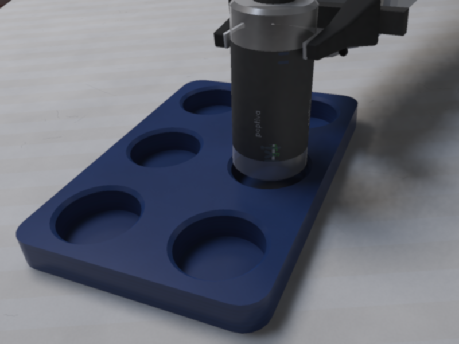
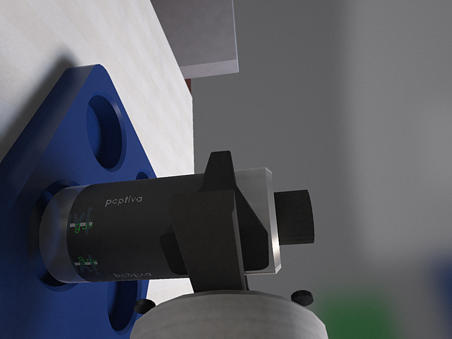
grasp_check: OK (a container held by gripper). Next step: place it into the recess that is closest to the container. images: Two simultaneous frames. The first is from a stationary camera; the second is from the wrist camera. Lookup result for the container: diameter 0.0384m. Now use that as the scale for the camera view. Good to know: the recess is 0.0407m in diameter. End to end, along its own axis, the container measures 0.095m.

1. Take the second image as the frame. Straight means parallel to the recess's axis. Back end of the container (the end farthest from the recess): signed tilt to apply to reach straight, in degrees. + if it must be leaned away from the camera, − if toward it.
3.1°
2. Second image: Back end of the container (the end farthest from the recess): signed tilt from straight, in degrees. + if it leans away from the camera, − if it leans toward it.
-3.1°
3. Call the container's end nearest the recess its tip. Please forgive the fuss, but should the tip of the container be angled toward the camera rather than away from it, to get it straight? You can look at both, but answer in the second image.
Yes
